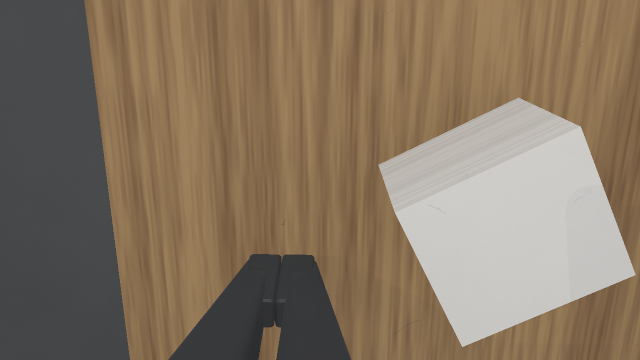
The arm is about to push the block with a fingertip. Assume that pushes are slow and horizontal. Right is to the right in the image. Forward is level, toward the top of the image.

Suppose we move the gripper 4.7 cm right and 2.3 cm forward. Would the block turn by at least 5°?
Yes.

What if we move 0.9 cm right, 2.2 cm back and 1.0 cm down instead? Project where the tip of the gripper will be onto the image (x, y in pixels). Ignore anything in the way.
[317, 317]

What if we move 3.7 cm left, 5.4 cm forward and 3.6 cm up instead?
[37, 73]
